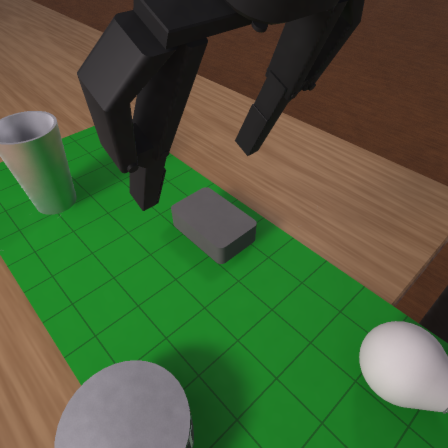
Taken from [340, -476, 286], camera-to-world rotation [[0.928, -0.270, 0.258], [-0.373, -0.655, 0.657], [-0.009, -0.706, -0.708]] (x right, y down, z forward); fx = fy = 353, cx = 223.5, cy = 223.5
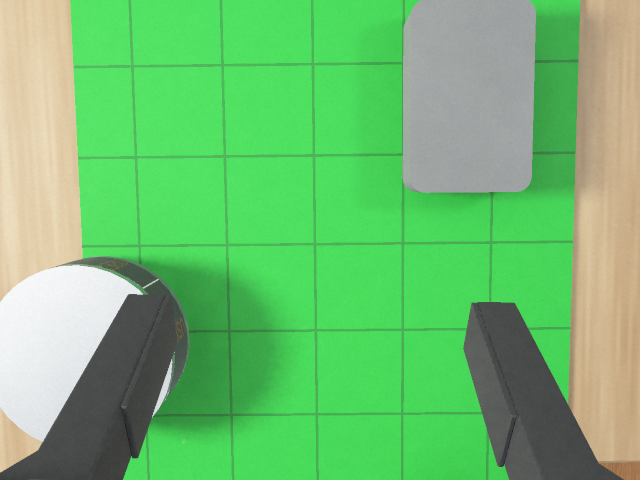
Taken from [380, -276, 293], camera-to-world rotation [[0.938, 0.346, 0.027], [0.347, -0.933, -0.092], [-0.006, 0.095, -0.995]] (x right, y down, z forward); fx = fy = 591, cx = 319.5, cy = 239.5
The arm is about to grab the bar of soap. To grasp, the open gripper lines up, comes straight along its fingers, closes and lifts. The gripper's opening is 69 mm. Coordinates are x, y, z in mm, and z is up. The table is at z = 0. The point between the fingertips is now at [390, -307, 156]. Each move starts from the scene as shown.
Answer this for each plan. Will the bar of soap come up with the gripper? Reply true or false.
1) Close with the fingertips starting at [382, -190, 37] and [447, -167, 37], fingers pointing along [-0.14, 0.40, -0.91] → false
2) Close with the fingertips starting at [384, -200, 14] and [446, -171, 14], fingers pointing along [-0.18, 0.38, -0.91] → true
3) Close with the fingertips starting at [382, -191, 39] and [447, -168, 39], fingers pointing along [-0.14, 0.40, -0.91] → false
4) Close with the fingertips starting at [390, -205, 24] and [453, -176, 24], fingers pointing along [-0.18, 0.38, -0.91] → true
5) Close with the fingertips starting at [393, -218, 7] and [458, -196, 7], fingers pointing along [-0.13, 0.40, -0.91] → true
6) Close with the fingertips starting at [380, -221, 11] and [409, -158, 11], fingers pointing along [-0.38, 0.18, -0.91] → false
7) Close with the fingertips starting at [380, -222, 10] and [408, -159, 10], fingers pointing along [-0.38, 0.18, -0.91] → false
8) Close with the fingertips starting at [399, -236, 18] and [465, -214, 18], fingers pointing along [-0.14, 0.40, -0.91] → true
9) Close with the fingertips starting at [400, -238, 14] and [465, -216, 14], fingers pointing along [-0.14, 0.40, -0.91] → true
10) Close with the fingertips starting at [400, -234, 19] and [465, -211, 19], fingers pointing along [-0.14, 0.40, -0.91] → true
